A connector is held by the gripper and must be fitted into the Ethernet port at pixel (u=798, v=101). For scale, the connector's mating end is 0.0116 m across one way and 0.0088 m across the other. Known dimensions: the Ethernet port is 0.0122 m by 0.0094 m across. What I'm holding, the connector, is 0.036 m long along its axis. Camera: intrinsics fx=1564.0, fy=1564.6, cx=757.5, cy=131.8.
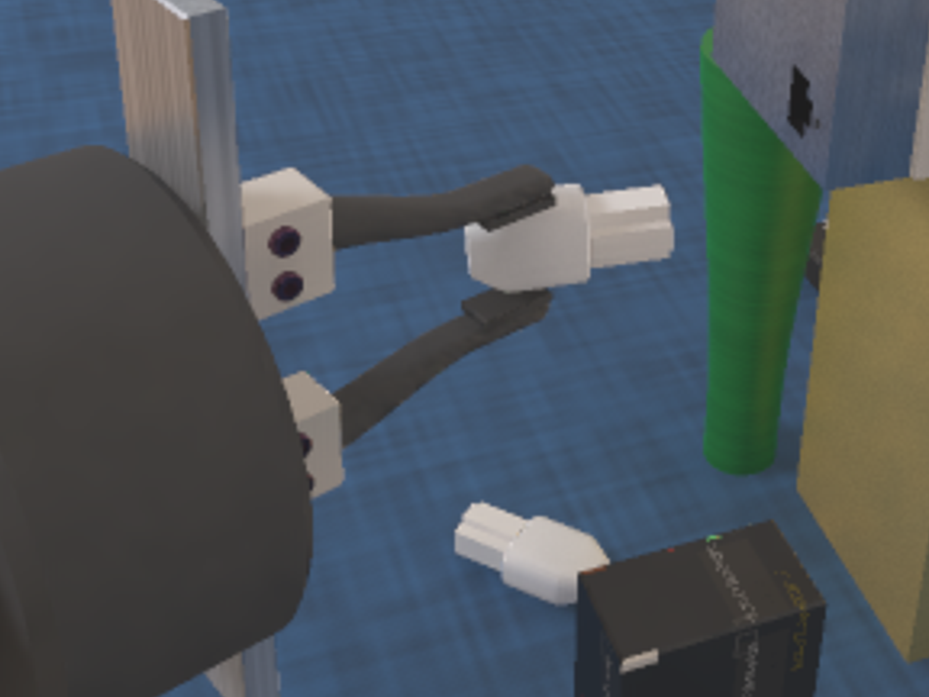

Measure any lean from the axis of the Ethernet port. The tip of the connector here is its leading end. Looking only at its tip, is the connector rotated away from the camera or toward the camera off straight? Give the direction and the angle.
Toward the camera, 8°

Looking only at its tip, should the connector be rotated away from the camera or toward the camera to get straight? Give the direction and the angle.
Away from the camera, 8°

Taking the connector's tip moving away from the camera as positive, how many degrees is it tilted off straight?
-8°

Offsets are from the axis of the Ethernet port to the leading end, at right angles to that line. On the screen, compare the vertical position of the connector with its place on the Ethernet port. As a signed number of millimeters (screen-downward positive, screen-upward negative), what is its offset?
+18.1 mm

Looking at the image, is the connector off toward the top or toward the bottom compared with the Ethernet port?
It's off toward the bottom of the image.

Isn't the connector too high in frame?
No

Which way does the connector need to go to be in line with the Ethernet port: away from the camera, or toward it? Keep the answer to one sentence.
It needs to go toward the camera.

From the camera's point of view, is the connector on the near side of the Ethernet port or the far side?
The far side.

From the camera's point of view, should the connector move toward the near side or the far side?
Toward the near side.

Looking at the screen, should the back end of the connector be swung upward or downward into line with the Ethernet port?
downward

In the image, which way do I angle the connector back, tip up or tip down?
Tip up
